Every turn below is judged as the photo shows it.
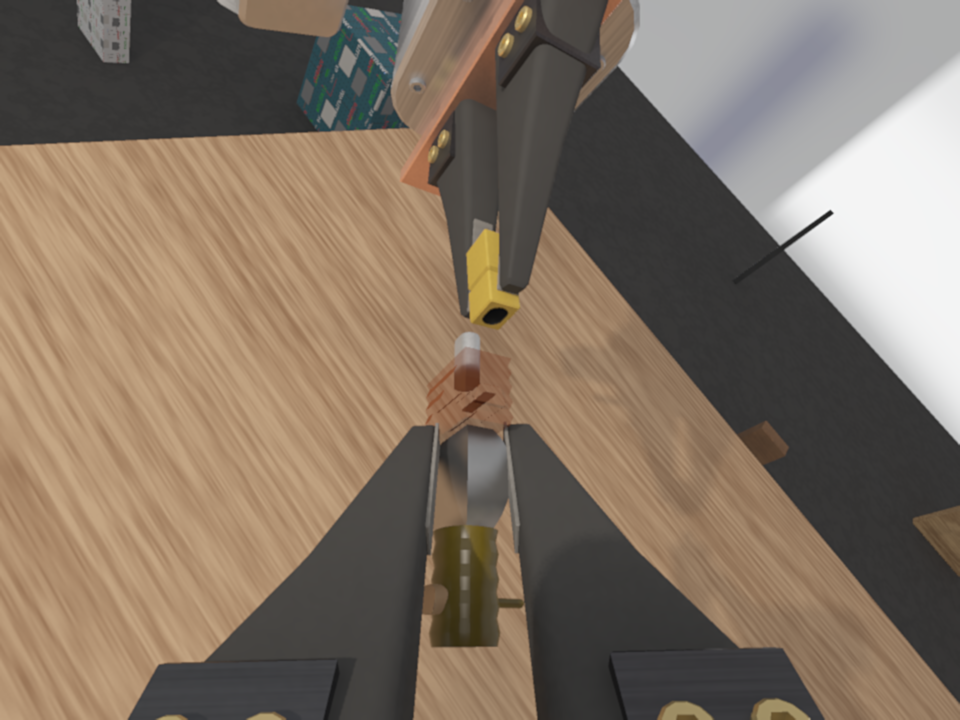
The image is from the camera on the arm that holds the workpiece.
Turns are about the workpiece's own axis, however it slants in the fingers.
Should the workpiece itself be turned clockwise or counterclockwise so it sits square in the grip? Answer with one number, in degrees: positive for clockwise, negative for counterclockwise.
-28
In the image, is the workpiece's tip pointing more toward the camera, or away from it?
away
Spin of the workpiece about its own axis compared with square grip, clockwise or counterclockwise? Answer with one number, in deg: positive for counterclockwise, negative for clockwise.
-28
